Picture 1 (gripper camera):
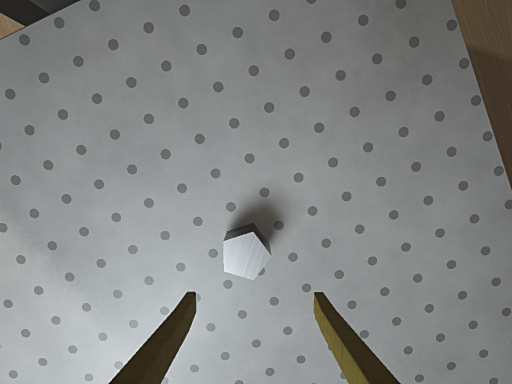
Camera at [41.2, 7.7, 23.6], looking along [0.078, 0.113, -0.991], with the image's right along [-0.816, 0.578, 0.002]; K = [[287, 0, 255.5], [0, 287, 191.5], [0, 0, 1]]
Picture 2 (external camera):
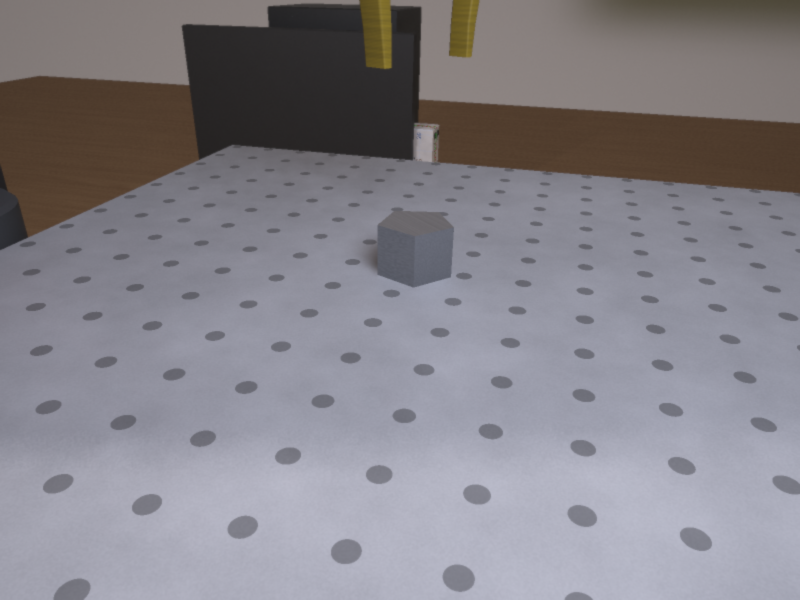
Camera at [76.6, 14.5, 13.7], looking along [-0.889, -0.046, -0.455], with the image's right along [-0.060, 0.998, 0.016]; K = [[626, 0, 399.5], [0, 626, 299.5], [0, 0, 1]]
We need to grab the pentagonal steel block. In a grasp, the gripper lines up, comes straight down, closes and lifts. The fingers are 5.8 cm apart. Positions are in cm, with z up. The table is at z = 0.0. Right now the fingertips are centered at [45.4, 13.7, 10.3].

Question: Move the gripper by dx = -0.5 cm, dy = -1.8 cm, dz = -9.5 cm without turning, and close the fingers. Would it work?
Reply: No.
